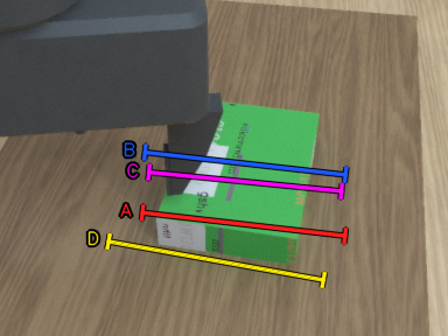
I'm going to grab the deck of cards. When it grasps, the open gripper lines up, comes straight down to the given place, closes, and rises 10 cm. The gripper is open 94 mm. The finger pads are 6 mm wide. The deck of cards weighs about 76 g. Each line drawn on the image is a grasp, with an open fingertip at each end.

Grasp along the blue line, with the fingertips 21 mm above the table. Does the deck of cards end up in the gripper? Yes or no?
No
